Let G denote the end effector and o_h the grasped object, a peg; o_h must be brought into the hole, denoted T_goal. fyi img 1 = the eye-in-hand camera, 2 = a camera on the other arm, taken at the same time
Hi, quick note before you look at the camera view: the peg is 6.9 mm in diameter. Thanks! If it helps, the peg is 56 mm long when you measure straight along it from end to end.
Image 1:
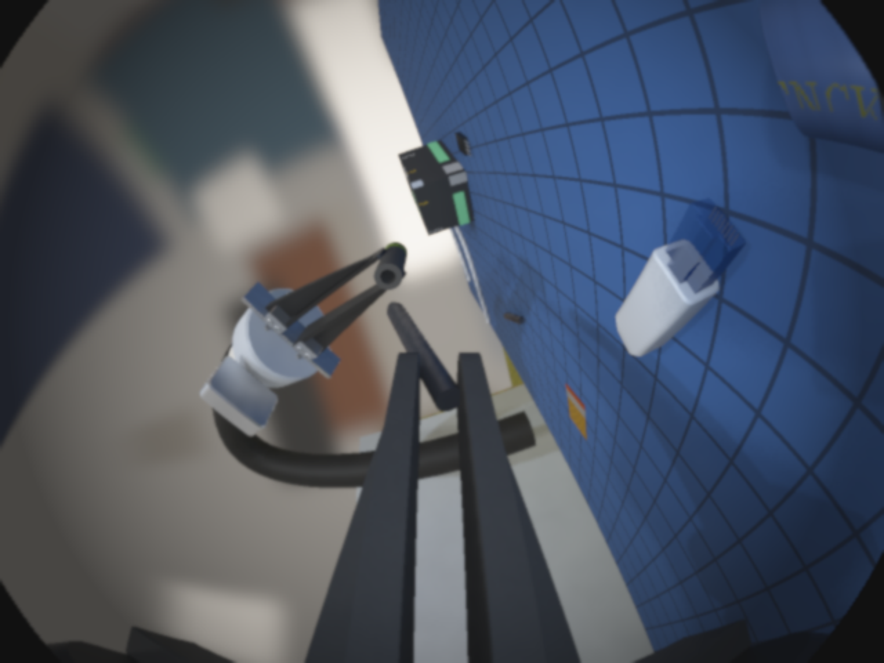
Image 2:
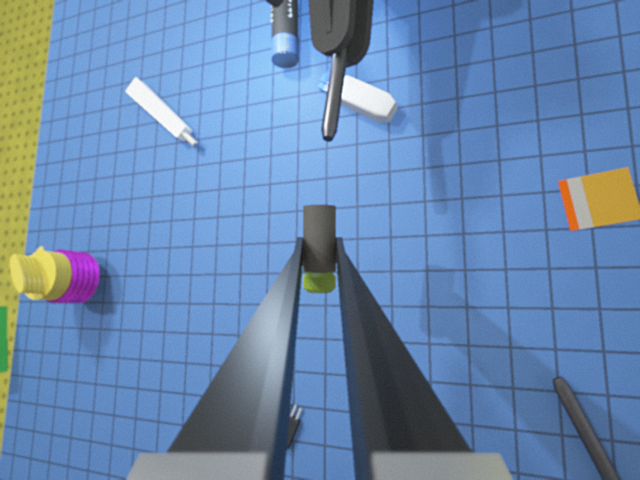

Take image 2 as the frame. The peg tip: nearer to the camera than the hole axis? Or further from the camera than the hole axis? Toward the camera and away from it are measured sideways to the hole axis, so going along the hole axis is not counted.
further

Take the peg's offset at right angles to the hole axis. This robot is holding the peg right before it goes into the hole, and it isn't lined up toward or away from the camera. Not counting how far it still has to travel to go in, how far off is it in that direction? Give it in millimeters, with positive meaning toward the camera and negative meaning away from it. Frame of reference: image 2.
-4.7 mm

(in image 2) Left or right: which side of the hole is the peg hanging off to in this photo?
right

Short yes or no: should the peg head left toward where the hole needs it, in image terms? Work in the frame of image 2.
Yes

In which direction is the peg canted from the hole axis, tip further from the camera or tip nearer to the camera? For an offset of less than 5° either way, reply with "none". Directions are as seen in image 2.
nearer

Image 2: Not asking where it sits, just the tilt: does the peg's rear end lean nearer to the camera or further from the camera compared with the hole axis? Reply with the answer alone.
further

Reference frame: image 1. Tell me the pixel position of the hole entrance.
(387, 277)

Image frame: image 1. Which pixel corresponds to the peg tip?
(393, 307)

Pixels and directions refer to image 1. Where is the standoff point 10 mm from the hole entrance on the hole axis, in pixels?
(384, 286)

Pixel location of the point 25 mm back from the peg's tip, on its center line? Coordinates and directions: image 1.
(411, 337)

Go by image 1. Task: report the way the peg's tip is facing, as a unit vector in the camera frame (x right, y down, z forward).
[-0.34, -0.42, 0.84]

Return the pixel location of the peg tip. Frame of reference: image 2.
(327, 138)

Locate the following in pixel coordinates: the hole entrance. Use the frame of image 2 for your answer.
(319, 206)

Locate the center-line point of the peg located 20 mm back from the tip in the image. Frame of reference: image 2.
(333, 99)

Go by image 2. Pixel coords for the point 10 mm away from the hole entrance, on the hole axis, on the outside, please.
(319, 181)

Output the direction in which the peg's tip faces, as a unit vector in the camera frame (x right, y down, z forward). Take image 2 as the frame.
[-0.13, 0.94, -0.32]

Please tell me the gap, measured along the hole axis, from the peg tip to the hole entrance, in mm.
28.5

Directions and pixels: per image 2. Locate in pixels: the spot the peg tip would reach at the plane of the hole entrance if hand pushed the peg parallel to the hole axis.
(327, 207)

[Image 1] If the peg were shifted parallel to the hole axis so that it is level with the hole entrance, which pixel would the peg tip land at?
(400, 276)

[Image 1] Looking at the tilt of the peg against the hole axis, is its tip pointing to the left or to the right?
left

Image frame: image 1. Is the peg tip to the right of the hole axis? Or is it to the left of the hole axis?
right
